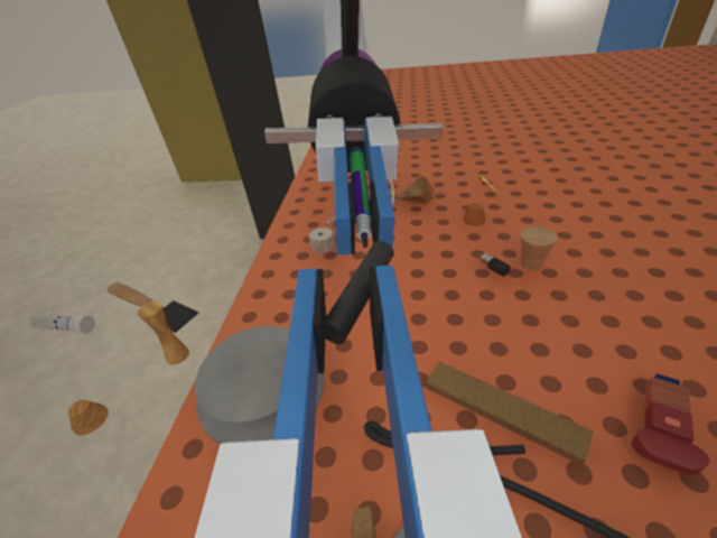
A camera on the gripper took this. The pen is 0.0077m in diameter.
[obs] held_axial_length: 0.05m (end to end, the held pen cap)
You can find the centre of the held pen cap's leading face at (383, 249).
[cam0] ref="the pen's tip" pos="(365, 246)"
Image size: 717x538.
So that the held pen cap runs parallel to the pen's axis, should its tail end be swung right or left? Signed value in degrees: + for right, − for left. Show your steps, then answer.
Leading end at (383, 249)
50 mm back along its center line: (332, 333)
If it were straight, that would be at (396, 341)
The difference has a component of 63.1 px left
At about 2.78 px/mm, that's 63.1 / 2.78 = 22.7 mm
Its tail end leans asin(22.7 / 50) = 27° that way, so its leading end points right
So: 27
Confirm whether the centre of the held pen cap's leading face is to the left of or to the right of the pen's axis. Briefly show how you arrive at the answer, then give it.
Leading end at (383, 249), pen at (365, 246)
Gap along the axis ≈ 12.9 mm
Pushed straight on, it lands at (380, 232)
Its miss has a component of 16.7 px right
Scale that way ≈ 2.1 px/mm
Offset = 16.7 / 2.1 = 8.0 mm
So: Right
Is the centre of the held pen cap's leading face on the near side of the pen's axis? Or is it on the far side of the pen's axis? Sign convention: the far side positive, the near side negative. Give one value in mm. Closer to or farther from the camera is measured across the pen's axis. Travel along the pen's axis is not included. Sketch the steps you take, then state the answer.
Leading end at (383, 249), pen at (365, 246)
Gap along the axis ≈ 12.9 mm
Pushed straight on, it lands at (380, 232)
Its miss has a component of 11.9 px to the near side
Scale that way ≈ 1.63 px/mm
Offset = 11.9 / 1.63 = 7.3 mm
So: -7.3
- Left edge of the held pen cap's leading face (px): (372, 247)
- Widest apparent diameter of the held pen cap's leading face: 24 px
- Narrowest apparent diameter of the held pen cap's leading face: 17 px
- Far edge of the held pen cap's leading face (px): (384, 258)
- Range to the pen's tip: 18.9 cm
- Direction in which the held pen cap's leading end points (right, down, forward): [0.41, -0.65, 0.64]
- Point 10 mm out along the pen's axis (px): (366, 259)
